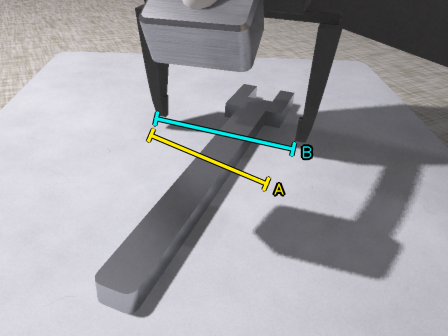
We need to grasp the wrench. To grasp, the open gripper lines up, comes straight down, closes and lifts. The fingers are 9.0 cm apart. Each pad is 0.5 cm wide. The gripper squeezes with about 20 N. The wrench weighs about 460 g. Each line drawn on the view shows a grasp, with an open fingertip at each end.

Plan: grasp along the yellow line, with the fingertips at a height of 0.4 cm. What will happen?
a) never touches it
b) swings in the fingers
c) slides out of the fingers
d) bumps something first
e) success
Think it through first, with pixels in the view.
Open fingertips: [150, 135] and [266, 183]
Way in: clear.
The fingers overlap it by 0.8 cm from their tips.
Width at the pads: 1.9 cm
Once gripped, the pads press on it about 10° from head-on.
Weight: about 460 g
Center of mass: [223, 152], 1.0 cm horizontally from the middle of where it's gripped
The pads can hold that.
Answer: e
